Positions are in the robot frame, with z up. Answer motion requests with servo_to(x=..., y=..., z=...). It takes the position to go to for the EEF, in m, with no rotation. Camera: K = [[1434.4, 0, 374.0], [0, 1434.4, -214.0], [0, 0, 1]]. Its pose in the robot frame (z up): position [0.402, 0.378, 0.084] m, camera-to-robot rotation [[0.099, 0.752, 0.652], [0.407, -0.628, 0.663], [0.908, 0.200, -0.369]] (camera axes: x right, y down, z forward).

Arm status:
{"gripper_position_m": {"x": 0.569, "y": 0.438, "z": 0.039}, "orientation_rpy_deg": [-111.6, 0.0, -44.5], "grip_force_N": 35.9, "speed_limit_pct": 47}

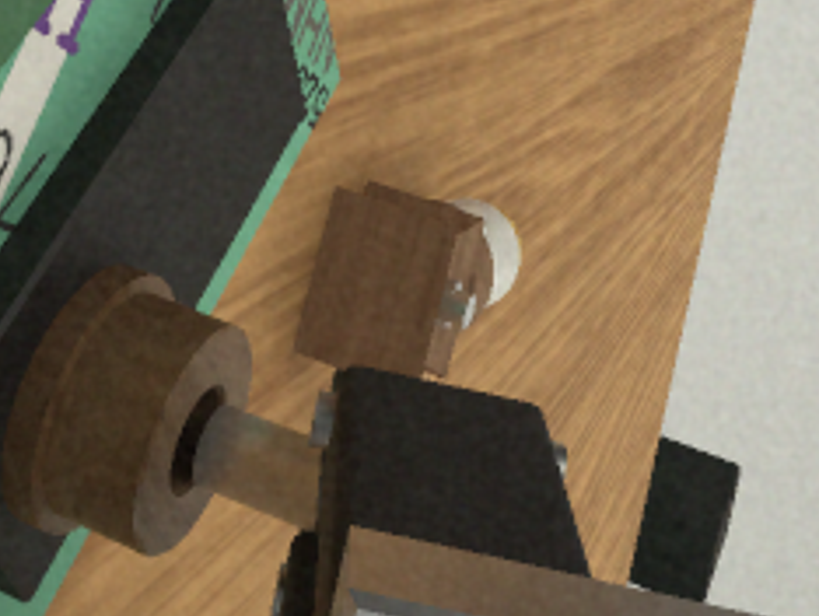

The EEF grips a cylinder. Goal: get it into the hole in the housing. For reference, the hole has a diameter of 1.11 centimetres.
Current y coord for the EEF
0.438 m
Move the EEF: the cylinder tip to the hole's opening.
servo_to(x=0.565, y=0.437, z=0.039)
